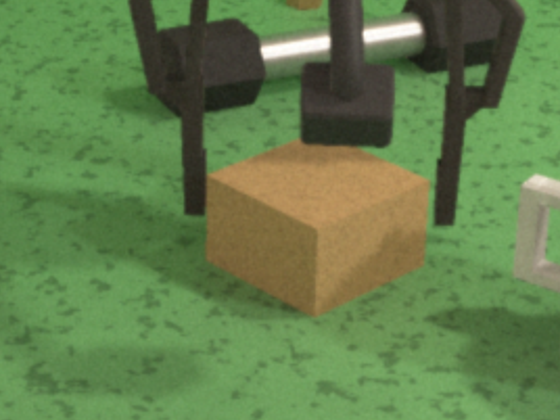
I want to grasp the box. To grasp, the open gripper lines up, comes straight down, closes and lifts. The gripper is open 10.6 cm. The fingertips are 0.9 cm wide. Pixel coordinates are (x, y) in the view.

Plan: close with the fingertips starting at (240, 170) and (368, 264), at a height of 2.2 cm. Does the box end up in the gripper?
Yes
